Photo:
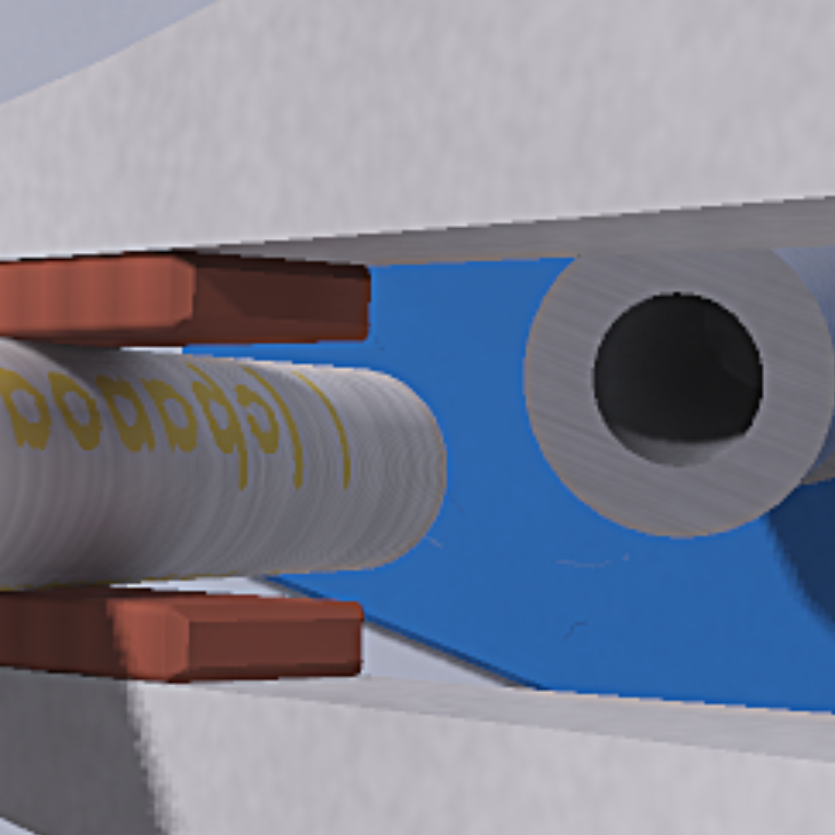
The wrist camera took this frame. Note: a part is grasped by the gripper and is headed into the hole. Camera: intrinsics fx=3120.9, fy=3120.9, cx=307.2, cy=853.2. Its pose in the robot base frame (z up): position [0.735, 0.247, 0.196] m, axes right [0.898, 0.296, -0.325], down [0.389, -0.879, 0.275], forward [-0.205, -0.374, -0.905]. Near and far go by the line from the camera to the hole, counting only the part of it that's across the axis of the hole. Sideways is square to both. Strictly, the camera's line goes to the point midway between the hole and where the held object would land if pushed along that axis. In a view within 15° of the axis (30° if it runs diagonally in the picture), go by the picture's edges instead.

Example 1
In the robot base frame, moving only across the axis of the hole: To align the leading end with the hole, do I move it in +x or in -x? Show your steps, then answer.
Move down in the image ≈ 3.7 mm, along [0.76, -0.64, 0.00]
Move away from the camera ≈ -5.5 mm, along [-0.64, -0.76, 0.00]
x: 3.7 × 0.76 + -5.5 × -0.64 = 6.3 mm
Answer: +x

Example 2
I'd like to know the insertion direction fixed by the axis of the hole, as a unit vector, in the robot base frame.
[0.00, 0.00, -1.00]

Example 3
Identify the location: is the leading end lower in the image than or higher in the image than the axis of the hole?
Higher

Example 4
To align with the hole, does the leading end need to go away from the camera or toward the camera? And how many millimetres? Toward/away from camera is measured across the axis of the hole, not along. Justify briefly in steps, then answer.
Leading end at [354, 469], hole at [677, 380]
Gap along the axis ≈ 30.6 mm
Pushed straight in, it lands at [546, 368]
Its miss has a component of 108.8 px away from the camera
Scale that way ≈ 19.71 px/mm
Offset = 108.8 / 19.71 = 5.5 mm
Answer: 5.5 mm toward

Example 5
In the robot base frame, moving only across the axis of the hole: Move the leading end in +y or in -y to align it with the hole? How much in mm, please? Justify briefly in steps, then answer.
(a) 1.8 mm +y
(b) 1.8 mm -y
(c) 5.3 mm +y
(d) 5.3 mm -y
Move down in the image ≈ 3.7 mm, along [0.76, -0.64, 0.00]
Move away from the camera ≈ -5.5 mm, along [-0.64, -0.76, 0.00]
y: 3.7 × -0.64 + -5.5 × -0.76 = 1.8 mm
Answer: a

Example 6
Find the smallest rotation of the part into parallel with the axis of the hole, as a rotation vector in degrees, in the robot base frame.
[7, 8, 0]

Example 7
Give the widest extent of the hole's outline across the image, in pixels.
174

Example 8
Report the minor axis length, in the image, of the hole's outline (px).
169

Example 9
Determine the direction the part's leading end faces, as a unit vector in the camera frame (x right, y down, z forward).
[0.41, -0.11, 0.91]

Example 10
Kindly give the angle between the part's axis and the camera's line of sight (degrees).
23

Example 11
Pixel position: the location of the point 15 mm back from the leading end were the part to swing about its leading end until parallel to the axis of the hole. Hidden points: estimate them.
[226, 537]

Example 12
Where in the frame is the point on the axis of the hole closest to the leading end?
[511, 485]
